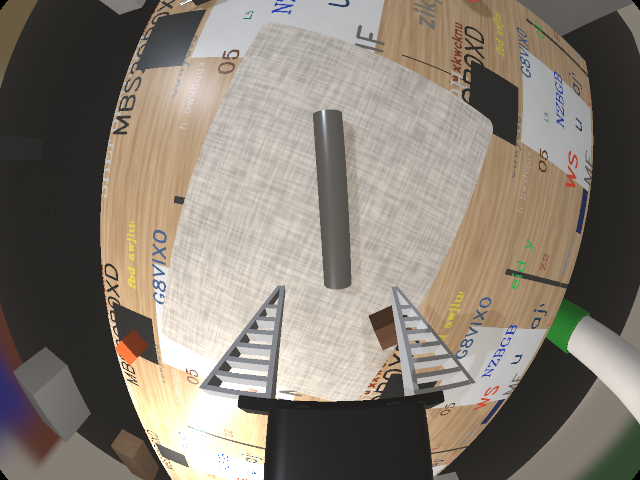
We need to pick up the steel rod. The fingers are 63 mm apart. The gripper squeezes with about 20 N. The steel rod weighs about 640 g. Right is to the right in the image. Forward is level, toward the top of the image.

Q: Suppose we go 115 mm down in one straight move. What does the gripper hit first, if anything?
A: The table
